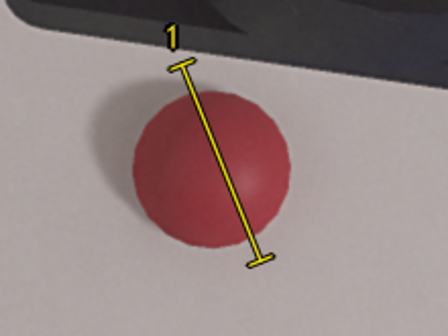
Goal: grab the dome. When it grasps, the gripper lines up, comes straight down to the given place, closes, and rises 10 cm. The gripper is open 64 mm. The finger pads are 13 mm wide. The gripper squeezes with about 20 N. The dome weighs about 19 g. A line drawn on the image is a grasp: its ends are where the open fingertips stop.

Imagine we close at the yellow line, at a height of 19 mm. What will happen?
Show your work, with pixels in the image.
Open fingertips: (182, 64) and (260, 260)
Way in: clear.
The fingers overlap it by 6 mm from their tips.
They meet a corner or a slope.
That's too steep for friction to hold.
Answer: It slips out of the fingers as they lift.
